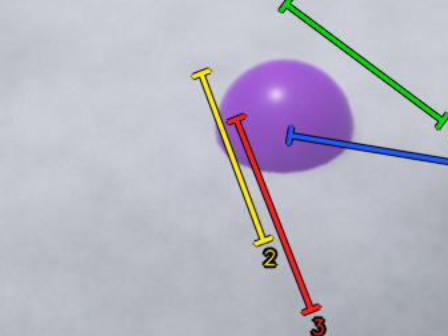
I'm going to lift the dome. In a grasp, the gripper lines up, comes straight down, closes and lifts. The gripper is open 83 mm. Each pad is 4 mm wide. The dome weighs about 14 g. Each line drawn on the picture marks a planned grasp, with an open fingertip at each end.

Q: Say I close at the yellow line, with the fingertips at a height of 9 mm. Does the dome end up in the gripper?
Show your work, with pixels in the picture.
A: Open fingertips: [201, 73] and [263, 240]
Way in: clear.
The fingers overlap it by 2 mm from their tips.
They only catch its edge, so the first finger pushes it aside.
Answer: No.
